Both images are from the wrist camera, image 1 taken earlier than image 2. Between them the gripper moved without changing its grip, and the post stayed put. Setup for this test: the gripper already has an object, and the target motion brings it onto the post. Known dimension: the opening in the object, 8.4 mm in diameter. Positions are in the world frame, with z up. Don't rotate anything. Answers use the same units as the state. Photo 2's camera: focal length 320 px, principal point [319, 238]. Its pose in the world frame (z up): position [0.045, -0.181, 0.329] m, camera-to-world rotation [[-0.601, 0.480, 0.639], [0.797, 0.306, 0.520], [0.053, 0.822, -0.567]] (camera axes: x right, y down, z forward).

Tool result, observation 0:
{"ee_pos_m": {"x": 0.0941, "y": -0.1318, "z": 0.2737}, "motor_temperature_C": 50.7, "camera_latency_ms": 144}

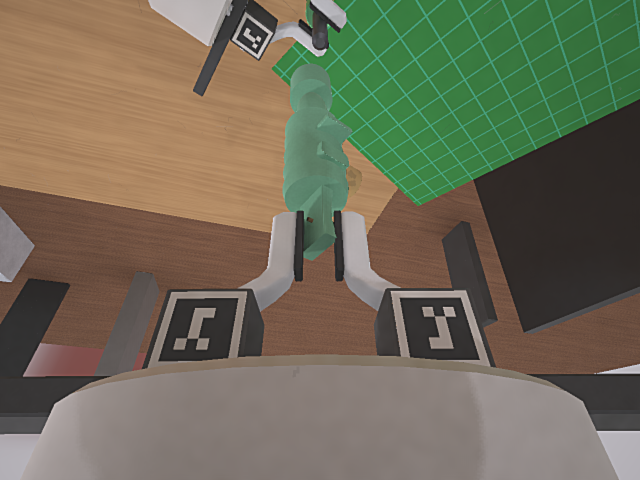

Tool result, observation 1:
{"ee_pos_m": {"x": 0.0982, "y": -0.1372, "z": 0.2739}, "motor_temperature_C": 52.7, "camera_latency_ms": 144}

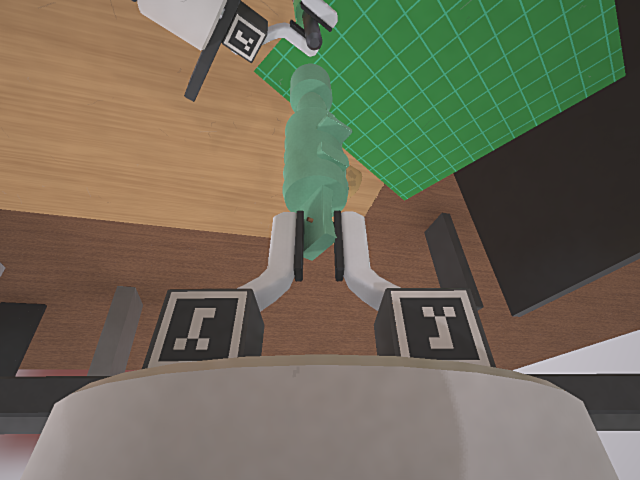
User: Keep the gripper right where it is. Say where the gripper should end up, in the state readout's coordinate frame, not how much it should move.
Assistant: {"x": 0.0982, "y": -0.1372, "z": 0.2739}
